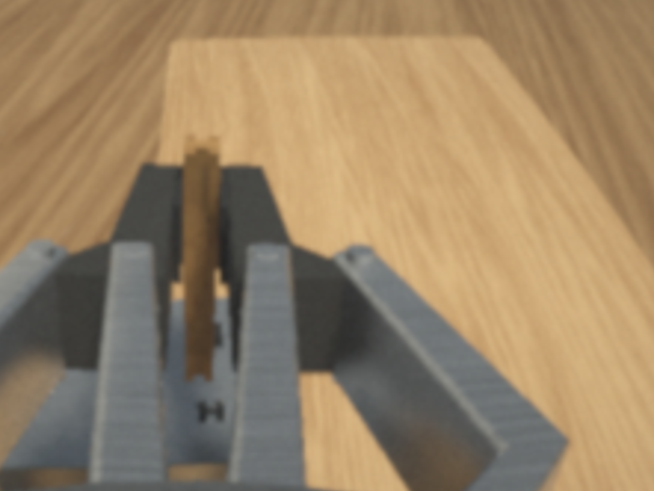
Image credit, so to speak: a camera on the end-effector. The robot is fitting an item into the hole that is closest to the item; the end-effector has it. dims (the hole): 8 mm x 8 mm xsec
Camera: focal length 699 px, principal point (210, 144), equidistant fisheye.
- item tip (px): (198, 371)
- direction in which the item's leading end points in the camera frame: [-0.02, 0.85, 0.52]
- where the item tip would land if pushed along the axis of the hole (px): (201, 413)
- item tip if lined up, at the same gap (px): (209, 369)
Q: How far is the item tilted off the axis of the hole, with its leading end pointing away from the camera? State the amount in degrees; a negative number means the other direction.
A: -0.9
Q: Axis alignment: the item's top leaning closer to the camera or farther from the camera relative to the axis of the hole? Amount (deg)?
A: 0.9° farther
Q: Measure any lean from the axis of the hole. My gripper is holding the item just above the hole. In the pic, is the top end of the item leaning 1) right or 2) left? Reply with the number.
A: 1
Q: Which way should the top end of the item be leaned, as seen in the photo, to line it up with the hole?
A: Left
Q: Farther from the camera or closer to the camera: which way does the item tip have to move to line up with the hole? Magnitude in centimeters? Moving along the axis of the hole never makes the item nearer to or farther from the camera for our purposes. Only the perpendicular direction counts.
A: 0.07 cm farther
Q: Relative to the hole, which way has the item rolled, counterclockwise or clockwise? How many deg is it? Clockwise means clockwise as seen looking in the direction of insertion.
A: Unclear from this view: probably between 12.0° clockwise and 22.0° counterclockwise. A closer look or another angle would help.
